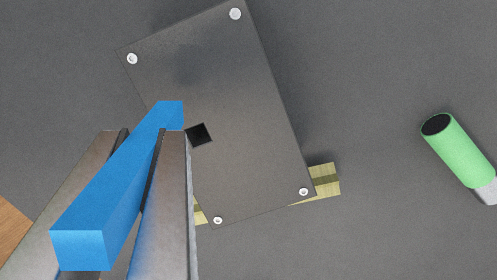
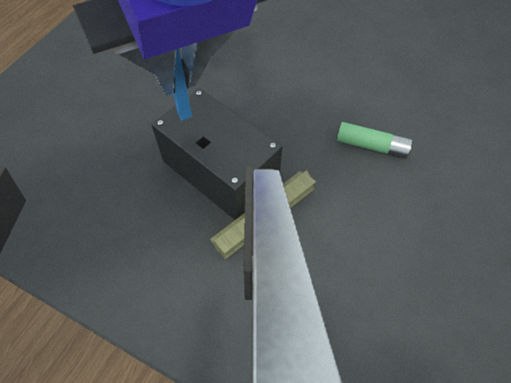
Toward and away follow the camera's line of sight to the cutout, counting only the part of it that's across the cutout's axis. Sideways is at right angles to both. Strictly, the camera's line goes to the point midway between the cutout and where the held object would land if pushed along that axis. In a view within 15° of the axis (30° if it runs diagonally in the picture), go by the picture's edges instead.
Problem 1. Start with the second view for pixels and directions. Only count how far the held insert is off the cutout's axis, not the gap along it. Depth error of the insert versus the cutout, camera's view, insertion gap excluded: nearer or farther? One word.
farther
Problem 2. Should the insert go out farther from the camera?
No
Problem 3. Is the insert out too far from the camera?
Yes
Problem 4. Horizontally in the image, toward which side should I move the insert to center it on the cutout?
The right.
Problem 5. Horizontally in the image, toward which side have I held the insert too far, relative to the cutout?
The left.
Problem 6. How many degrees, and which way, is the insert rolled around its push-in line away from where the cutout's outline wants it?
22° clockwise.
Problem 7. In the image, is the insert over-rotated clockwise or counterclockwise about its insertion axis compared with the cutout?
clockwise
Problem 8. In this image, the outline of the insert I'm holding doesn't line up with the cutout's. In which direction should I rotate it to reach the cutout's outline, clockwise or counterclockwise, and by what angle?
Counterclockwise, 22°.
